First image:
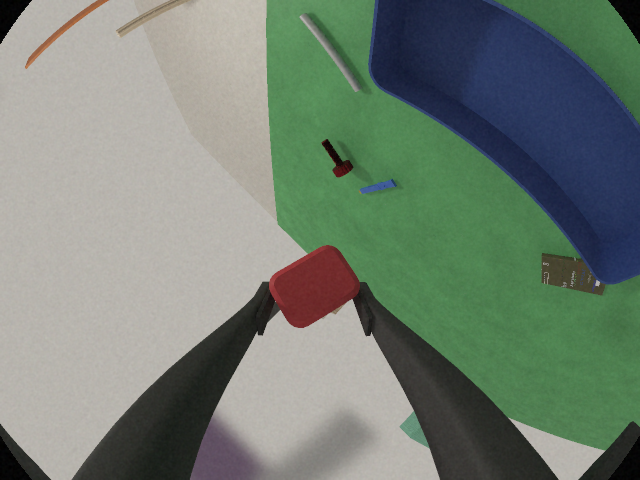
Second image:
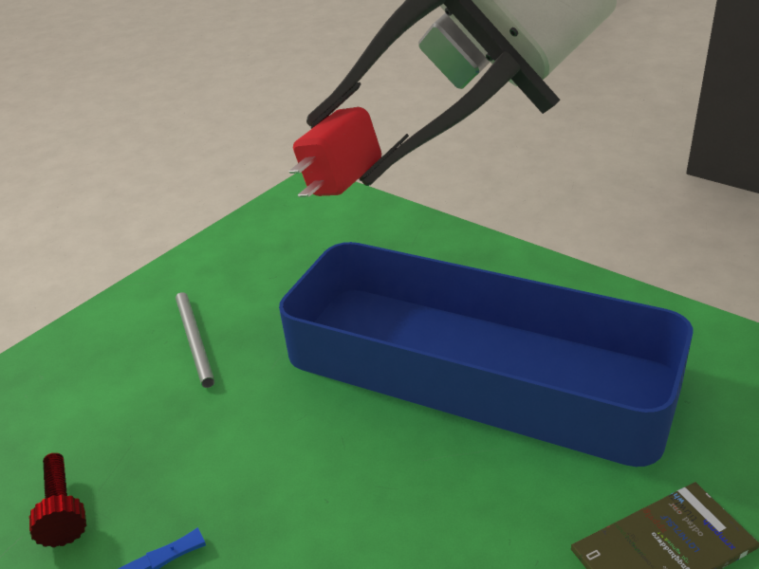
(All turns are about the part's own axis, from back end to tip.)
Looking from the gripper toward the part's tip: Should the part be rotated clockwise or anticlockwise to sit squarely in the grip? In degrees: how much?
clockwise, 32°
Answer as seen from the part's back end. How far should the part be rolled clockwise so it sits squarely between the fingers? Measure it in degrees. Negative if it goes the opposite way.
32
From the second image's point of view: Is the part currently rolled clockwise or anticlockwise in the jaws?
clockwise
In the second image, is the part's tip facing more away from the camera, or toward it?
toward
